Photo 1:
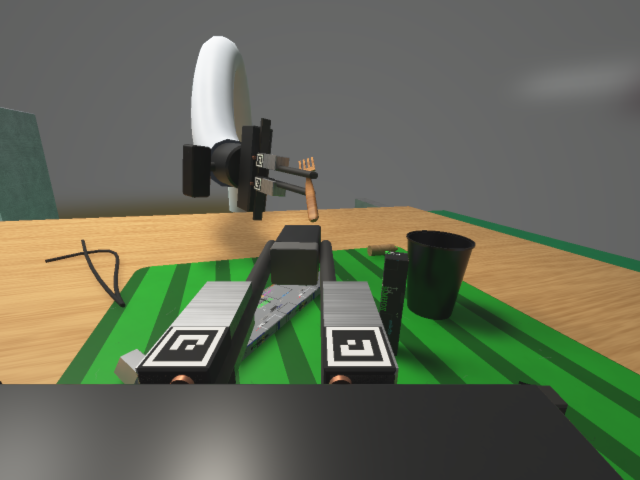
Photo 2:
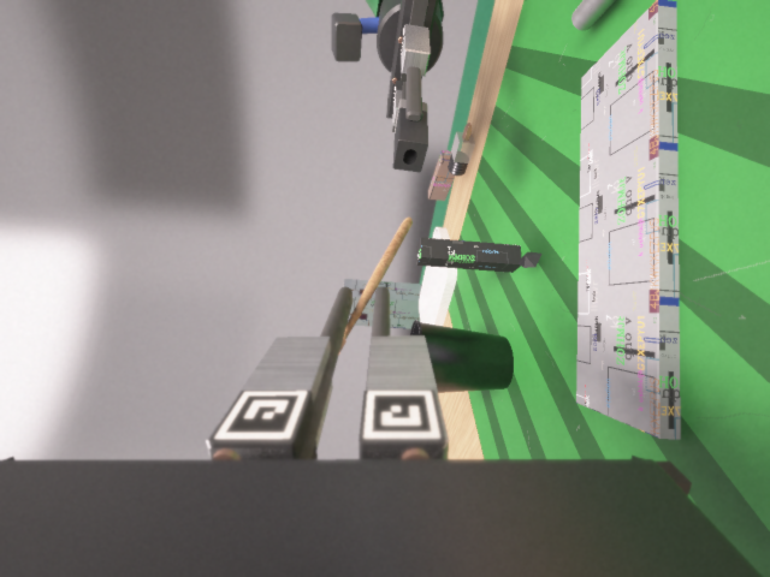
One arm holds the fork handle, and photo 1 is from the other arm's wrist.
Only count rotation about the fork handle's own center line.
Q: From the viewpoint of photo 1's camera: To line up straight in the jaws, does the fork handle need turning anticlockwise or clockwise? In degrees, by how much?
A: 27° clockwise
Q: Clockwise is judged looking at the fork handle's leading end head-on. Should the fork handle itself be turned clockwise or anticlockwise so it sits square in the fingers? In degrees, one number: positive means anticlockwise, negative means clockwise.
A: -27
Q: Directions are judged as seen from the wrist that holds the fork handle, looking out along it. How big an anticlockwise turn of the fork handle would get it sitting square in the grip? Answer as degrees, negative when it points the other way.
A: 27
